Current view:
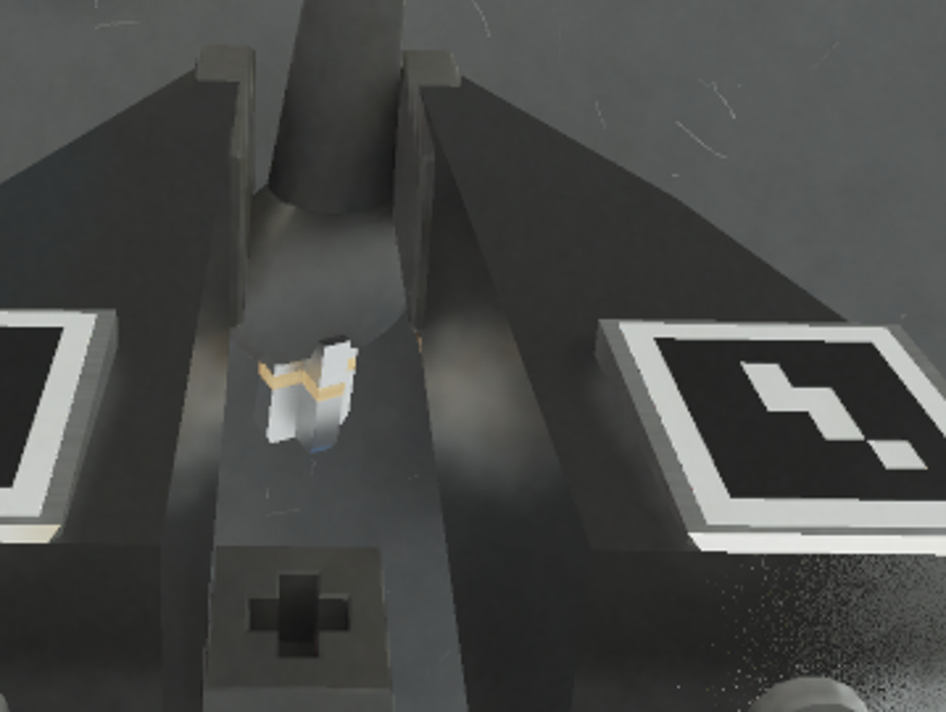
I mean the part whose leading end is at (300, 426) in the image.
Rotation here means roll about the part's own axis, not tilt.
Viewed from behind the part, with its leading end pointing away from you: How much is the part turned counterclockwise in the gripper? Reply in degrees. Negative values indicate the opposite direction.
29
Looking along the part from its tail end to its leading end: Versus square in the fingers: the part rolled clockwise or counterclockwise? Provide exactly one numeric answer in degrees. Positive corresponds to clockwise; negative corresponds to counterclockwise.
-29
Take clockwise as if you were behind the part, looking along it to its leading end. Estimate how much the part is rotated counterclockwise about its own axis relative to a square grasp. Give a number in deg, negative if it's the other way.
29
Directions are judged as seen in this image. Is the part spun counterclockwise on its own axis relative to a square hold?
yes
